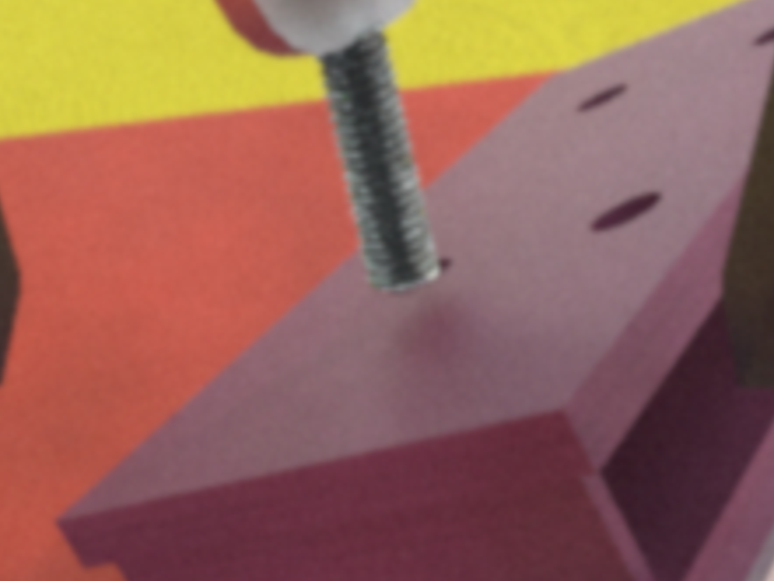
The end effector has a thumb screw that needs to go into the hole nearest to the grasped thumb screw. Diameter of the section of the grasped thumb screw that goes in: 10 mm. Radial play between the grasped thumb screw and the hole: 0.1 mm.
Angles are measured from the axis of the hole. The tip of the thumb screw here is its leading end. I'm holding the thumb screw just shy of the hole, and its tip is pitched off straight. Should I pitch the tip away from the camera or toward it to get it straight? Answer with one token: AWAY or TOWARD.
TOWARD

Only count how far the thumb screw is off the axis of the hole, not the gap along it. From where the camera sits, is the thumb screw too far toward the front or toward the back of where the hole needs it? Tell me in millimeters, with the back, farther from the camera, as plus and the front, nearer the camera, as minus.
-11.8 mm

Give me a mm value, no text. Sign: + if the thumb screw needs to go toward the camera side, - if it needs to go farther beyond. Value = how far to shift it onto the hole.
-11.8

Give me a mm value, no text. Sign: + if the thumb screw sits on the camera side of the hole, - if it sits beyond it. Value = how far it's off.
11.8

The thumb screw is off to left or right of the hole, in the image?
Left

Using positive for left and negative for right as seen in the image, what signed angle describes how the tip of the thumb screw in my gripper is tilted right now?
15°
